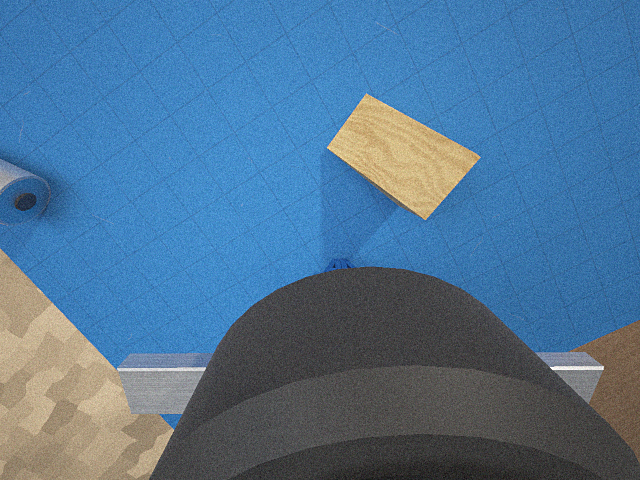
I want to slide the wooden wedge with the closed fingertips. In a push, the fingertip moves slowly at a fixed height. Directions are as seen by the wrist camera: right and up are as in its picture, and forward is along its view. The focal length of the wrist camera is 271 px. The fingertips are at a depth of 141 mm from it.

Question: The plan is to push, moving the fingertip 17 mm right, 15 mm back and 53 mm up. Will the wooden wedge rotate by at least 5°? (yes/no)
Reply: yes

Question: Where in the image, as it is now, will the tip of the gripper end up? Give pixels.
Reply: (377, 156)

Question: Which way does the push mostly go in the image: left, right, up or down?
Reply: up

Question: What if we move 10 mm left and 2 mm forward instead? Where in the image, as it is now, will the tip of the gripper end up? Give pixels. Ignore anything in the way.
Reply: (320, 267)

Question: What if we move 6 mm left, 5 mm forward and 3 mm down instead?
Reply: (326, 272)
